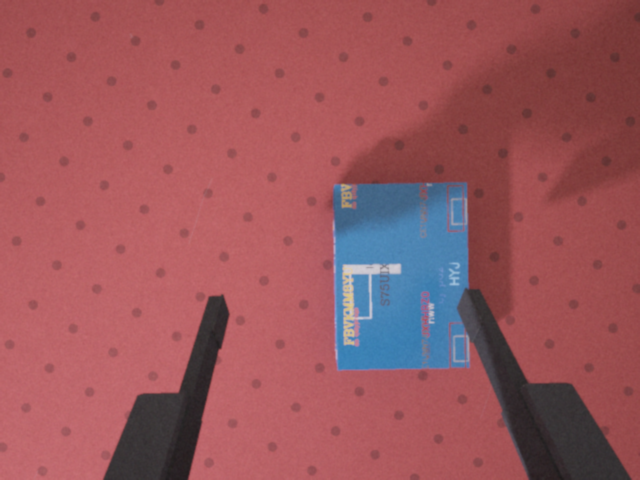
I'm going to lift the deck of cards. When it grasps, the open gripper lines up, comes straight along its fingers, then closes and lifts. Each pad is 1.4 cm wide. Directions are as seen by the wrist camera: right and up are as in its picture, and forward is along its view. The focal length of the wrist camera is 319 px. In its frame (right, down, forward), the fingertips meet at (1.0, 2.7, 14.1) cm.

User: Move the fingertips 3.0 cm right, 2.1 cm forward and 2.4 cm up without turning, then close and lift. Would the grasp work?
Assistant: Yes.

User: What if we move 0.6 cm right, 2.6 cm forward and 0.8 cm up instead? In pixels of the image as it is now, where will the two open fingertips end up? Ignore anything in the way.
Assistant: (253, 278) and (450, 273)

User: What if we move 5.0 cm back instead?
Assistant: (175, 339) and (537, 329)

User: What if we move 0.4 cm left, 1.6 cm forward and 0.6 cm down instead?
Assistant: (227, 309) and (437, 304)
